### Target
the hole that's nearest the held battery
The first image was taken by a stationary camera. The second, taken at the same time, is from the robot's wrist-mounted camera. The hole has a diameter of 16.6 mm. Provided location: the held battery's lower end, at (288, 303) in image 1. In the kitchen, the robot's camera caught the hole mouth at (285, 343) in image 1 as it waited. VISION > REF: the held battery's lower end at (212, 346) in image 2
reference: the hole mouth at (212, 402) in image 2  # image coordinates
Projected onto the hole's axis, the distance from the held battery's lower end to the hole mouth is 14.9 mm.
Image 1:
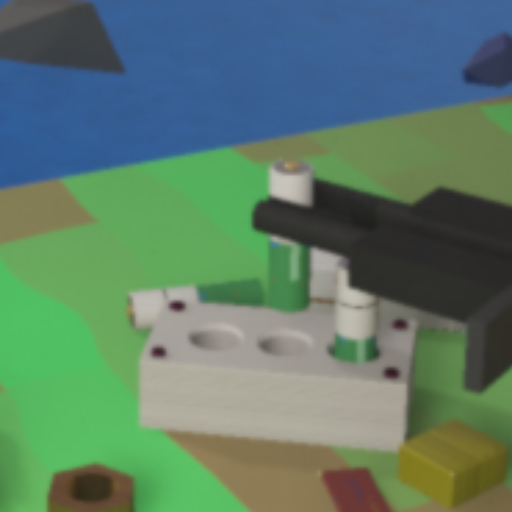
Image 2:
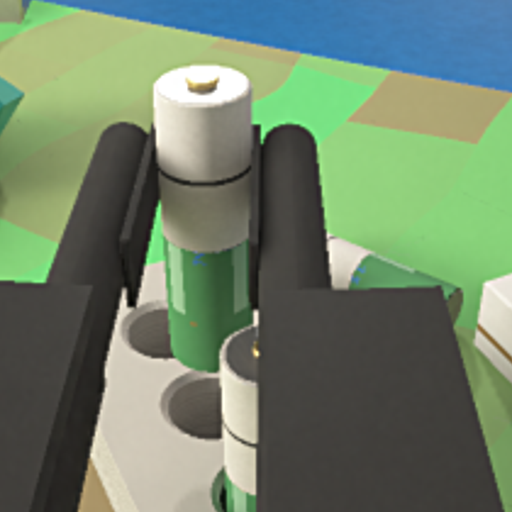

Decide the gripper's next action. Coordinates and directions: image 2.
It's lined up and straight, so guide it straight in.

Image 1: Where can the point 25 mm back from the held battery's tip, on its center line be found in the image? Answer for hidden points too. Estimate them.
(290, 236)

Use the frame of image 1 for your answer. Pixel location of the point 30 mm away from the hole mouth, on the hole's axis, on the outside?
(287, 263)

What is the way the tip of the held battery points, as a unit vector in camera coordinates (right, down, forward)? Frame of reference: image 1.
[0.00, 0.92, 0.38]

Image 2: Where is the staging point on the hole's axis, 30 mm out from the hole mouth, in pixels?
(206, 275)

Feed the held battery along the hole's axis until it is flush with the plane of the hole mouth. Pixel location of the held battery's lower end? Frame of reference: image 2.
(215, 405)

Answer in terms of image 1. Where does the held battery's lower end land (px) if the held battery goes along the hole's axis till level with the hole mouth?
(287, 343)

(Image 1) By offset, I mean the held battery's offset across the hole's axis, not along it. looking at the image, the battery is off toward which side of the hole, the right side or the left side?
the right side

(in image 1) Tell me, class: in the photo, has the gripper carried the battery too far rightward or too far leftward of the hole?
It has carried it too far rightward.
